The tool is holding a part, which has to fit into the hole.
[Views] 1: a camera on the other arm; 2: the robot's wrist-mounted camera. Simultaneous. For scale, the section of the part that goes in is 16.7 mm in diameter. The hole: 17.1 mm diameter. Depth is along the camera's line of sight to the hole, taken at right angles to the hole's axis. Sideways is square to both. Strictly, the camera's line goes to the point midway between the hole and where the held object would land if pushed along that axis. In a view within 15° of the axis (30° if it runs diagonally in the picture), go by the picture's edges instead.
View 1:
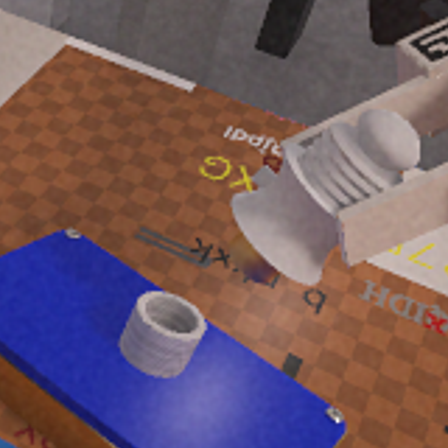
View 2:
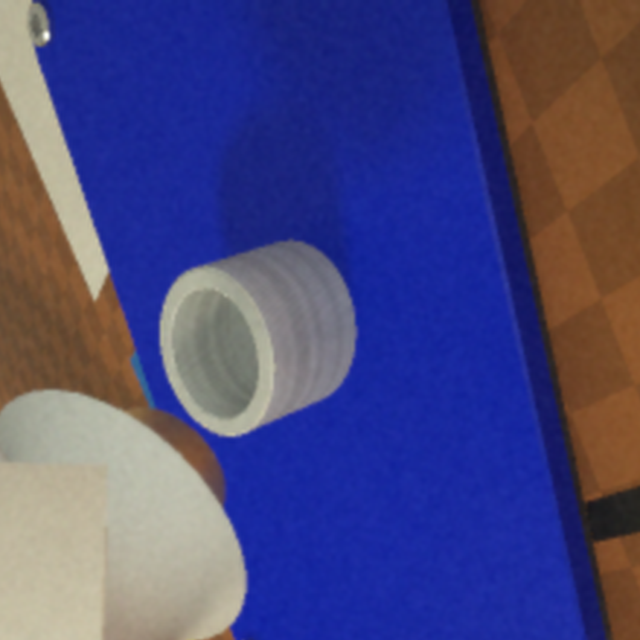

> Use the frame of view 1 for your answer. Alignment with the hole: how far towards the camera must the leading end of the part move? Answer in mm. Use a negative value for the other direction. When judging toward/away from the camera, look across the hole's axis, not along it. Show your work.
View 1: tip at (247, 262), hole at (171, 313)
View 2: tip at (167, 467), hole at (211, 355)
Let g be the gap along the axis, d the offset away from view 1's camera, and s the offset to the right in view 1
s ≈ 12.9 mm
In view 1 it looks 22.9 mm out along the axis: 0.84 g + 0.54 d - 0.02 s = 22.9
In view 2 it looks 8.7 mm out along the axis: 0.77 g - 0.62 d - 0.18 s = 8.7
Solving: g = 21.7 mm, d = 9.2 mm
Final answer: 9.2
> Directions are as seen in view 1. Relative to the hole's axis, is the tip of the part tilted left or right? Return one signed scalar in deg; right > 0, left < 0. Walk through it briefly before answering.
Tip at (247, 262)
50 mm back along its center line: (391, 137)
If it were straight, that would be at (334, 103)
The difference has a component of 66.6 px right
At about 4.11 px/mm, that's 66.6 / 4.11 = 16.2 mm
Its back end leans asin(16.2 / 50) = 19° that way, so its tip points left
Final answer: -19
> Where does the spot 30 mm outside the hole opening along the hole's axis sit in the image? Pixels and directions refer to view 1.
(211, 232)
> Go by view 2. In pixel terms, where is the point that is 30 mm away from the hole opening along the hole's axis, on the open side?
(29, 424)
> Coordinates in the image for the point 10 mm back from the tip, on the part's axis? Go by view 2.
(118, 520)
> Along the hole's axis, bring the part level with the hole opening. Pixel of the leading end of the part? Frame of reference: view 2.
(295, 411)
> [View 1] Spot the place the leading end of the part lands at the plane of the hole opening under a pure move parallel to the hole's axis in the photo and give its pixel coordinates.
(217, 318)
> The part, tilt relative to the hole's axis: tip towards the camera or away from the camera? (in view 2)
away
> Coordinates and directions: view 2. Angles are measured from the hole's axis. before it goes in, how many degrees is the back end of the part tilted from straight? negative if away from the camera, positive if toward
+7°
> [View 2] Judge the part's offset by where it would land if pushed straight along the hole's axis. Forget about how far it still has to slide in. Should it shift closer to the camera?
No
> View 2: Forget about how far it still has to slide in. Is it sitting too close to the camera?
Yes
